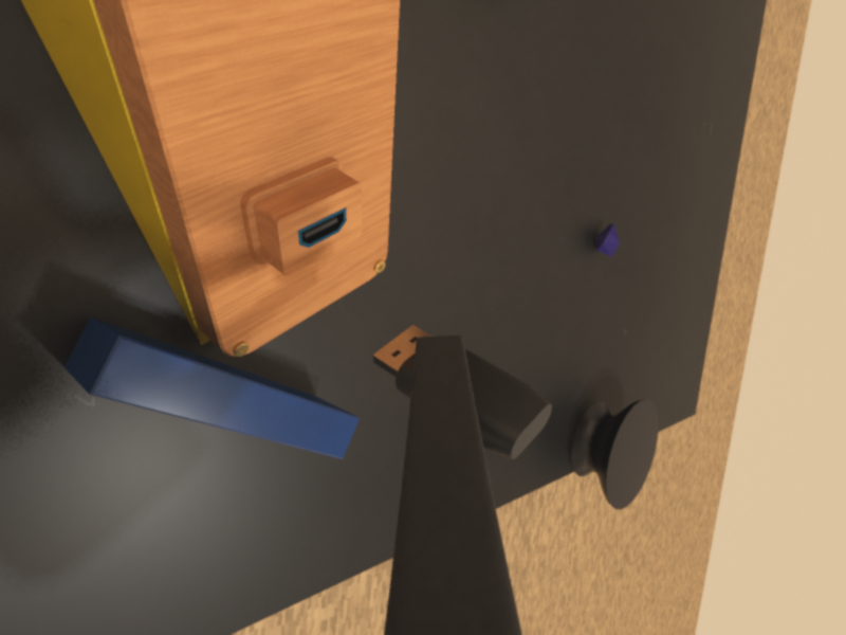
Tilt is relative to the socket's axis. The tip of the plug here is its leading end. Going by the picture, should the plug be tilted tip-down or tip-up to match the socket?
tip-up
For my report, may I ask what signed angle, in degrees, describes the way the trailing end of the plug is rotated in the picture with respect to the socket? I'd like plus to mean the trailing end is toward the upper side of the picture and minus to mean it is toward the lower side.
+6°
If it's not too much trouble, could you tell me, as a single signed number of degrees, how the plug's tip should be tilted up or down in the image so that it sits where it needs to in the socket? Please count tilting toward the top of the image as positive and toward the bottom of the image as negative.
+6°
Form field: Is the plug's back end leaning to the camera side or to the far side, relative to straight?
The back end leans 8° to the camera side.
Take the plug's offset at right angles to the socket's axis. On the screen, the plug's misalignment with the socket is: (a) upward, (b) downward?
(b) downward
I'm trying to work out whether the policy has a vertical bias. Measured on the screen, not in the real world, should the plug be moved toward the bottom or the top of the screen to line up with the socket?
Top
